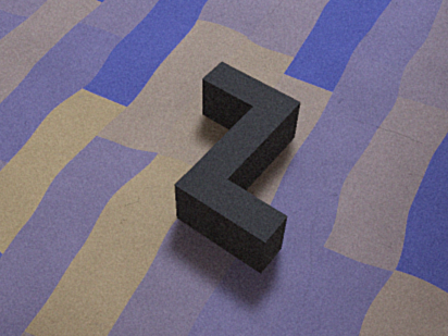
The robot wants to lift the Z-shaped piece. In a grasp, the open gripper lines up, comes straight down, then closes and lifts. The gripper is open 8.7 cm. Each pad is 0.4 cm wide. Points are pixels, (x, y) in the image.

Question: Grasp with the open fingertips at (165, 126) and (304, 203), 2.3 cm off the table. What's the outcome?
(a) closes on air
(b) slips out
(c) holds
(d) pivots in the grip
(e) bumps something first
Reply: c
